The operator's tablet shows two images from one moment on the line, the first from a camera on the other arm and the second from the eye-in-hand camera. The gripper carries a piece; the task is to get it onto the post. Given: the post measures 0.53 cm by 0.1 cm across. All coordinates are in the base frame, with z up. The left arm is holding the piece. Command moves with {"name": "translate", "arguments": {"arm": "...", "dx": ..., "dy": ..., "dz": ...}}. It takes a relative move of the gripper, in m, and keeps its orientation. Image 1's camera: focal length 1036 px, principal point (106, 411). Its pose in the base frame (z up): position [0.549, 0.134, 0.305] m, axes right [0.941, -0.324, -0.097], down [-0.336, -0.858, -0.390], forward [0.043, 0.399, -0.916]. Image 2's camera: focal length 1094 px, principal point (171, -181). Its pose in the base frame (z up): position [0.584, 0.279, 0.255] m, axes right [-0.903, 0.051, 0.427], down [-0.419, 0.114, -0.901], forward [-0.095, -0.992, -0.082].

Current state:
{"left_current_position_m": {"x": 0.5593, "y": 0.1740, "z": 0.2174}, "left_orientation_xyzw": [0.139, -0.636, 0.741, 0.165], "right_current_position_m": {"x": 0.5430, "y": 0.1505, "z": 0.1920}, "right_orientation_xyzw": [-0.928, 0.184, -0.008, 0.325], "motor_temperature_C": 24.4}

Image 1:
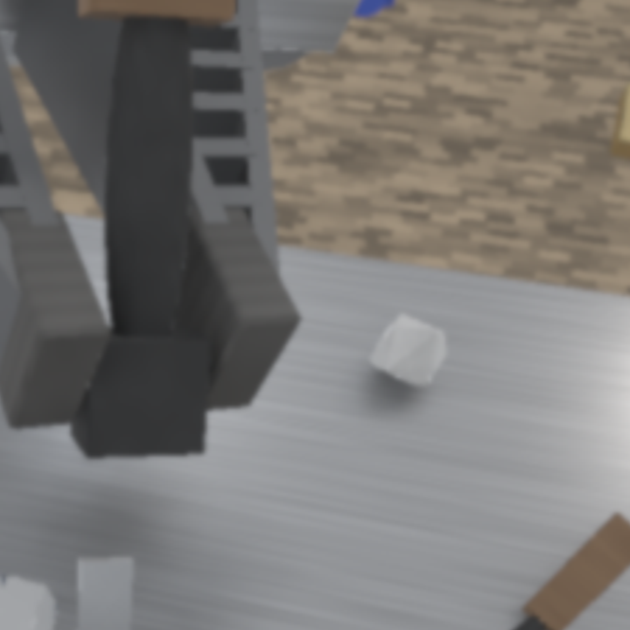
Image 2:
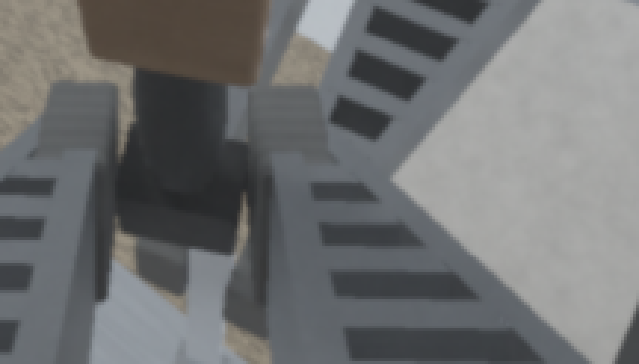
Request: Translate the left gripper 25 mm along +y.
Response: {"name": "translate", "arguments": {"arm": "left", "dx": 0.0000, "dy": 0.0250, "dz": 0.0000}}

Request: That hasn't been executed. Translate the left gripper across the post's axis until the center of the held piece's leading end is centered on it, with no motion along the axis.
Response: {"name": "translate", "arguments": {"arm": "left", "dx": -0.0029, "dy": -0.0006, "dz": 0.0022}}
